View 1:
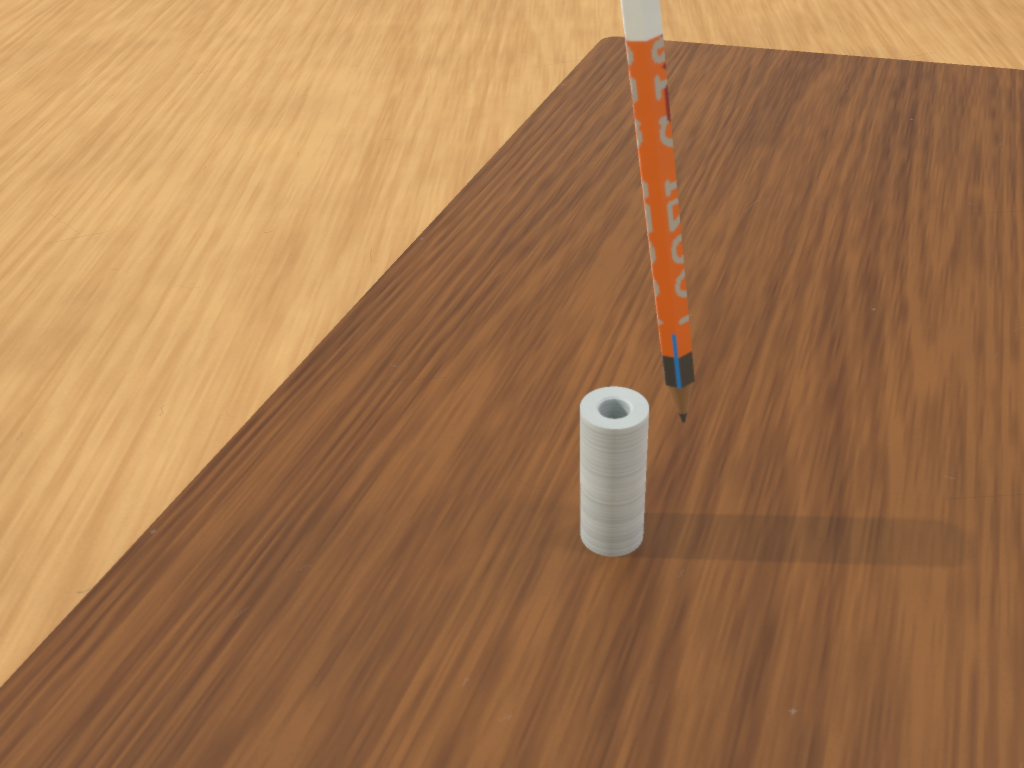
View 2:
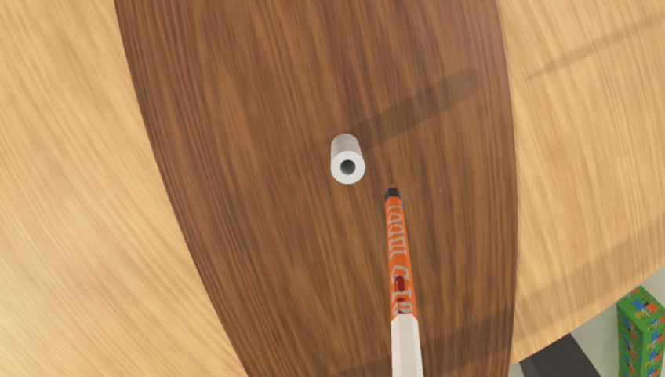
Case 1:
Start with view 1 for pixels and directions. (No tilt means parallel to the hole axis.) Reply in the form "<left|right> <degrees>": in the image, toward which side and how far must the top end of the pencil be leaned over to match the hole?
right 8
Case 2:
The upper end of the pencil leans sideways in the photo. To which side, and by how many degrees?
Left, 8°
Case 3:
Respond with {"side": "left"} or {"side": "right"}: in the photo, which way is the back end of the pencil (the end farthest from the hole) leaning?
{"side": "left"}
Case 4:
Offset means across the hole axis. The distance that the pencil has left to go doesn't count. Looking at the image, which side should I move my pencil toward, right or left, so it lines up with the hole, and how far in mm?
Left, 16.6 mm
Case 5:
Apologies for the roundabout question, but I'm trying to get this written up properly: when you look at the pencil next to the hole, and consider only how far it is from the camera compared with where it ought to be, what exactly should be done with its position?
Move it farther from the camera
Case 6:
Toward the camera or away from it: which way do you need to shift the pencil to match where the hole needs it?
Away
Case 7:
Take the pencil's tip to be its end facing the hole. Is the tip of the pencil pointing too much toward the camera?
No
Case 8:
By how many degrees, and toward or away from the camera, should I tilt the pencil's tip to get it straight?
3 degrees, toward the camera.
